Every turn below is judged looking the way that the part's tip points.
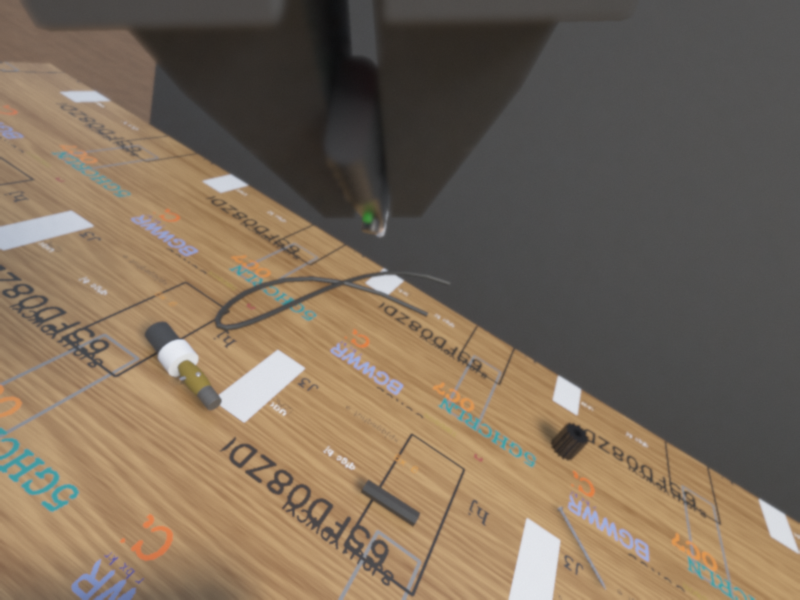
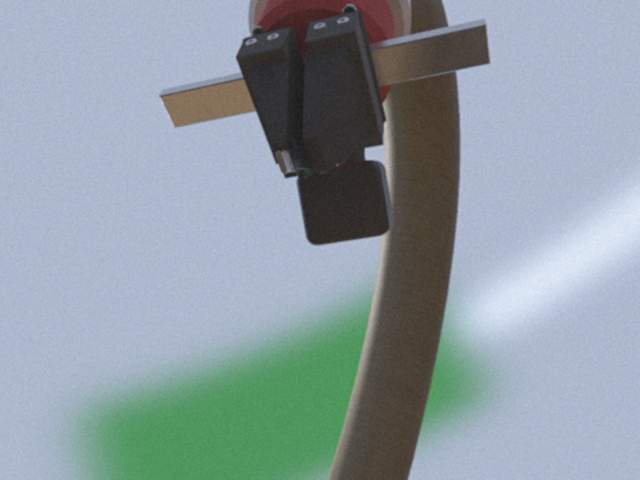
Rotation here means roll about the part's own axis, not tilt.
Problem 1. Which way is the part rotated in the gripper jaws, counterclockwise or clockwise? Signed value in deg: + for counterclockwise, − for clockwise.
-10
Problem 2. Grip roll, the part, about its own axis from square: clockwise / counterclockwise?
clockwise
